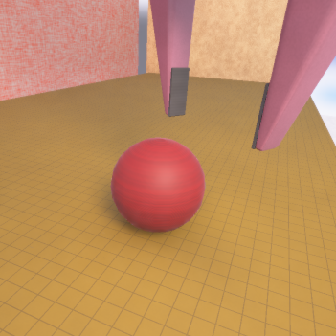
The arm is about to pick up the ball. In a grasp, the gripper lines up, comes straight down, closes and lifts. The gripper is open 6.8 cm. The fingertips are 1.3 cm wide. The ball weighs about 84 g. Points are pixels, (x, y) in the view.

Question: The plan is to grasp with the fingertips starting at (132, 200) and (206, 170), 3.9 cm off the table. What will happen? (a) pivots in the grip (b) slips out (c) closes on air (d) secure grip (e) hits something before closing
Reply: d
